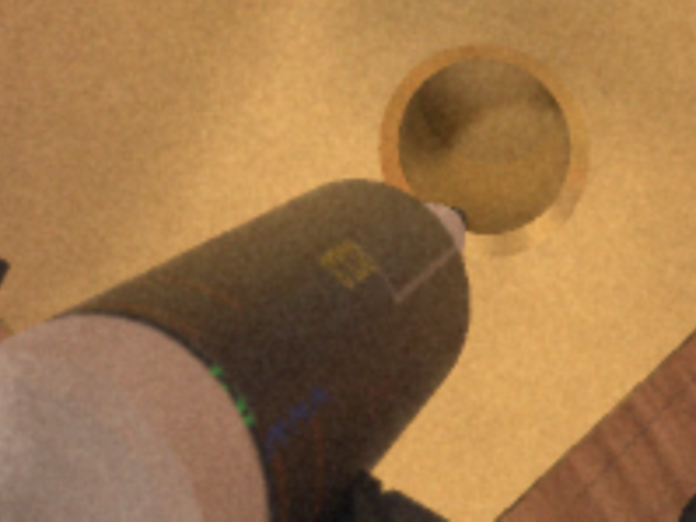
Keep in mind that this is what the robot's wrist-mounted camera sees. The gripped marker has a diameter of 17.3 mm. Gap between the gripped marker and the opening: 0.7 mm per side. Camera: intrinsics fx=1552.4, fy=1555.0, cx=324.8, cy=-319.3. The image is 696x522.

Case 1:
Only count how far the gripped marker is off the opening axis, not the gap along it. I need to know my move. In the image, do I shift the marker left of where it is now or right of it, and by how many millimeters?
Right of it, 2.2 mm
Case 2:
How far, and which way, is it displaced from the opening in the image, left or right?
2.2 mm left
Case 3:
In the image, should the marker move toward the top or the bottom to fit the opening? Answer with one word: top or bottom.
top
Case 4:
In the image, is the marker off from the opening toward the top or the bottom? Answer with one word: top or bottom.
bottom
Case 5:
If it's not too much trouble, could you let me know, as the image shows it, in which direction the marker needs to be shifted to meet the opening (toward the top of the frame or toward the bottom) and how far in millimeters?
Toward the top of the frame, 4.4 mm
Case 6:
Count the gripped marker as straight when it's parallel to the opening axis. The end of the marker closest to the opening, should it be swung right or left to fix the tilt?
It should be swung left.
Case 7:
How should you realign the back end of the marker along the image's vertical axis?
Tilt it down
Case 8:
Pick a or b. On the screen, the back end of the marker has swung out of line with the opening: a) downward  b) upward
b
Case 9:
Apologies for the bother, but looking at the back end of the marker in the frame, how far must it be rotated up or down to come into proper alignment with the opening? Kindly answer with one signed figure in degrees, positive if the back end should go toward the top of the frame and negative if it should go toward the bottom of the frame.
-5.4°
